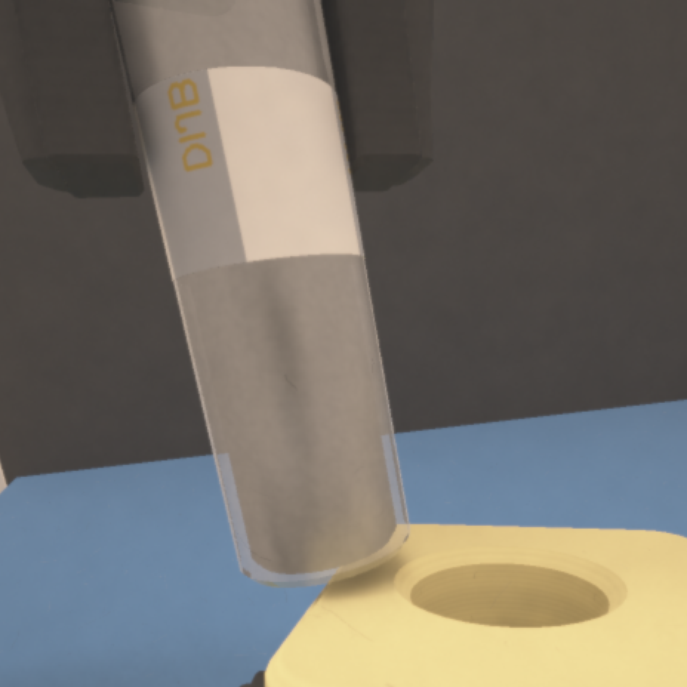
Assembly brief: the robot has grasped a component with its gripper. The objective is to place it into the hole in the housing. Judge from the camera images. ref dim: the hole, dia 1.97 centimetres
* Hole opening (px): (508,579)
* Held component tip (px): (328,553)
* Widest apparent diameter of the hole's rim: 200 px
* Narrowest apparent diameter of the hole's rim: 69 px
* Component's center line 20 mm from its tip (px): (289,360)
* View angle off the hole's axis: 70.4°
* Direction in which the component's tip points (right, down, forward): [0.15, 0.97, 0.19]
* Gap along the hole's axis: 1.8 mm
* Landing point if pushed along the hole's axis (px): (328,570)

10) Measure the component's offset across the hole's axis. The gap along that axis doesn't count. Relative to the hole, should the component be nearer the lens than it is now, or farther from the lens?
Nearer

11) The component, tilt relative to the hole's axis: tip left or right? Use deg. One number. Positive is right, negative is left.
9.4

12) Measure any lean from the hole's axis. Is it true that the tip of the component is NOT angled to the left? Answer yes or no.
yes

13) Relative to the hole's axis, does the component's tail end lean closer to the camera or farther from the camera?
Closer

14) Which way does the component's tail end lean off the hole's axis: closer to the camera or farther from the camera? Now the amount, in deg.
3.5° closer
